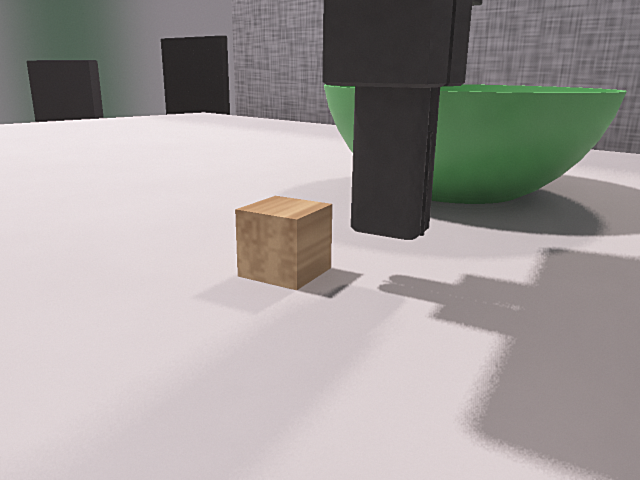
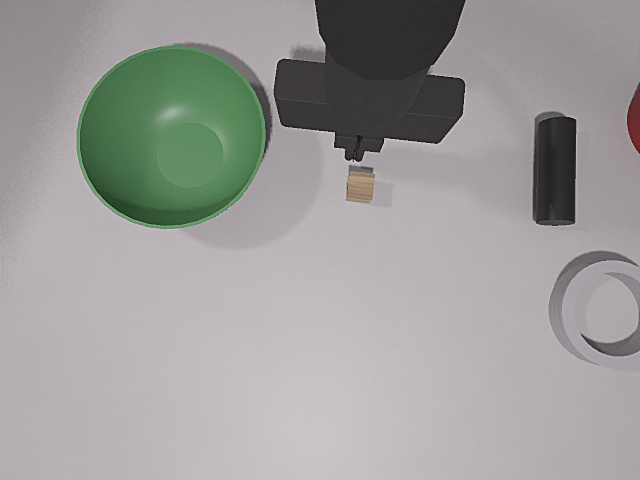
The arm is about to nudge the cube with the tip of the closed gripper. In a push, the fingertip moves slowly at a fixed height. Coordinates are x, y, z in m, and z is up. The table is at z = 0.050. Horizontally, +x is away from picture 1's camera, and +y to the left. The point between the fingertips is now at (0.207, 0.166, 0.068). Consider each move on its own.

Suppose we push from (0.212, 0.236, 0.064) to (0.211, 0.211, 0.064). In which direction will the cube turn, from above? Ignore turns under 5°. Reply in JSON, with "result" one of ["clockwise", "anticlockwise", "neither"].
{"result": "anticlockwise"}

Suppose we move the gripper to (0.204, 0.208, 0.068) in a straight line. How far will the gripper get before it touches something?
About 0.013 m

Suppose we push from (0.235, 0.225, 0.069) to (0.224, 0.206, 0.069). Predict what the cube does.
It slides, and turns clockwise by about 5° (seen from above).

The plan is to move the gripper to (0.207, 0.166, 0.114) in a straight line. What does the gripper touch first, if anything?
Nothing

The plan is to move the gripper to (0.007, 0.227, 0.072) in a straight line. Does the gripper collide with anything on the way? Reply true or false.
true

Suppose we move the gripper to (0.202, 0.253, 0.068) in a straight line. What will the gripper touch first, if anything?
The cube

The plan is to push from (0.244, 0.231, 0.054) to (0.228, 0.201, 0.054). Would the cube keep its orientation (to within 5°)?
No

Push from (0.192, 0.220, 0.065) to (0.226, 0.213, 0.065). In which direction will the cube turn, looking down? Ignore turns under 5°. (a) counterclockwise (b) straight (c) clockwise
c
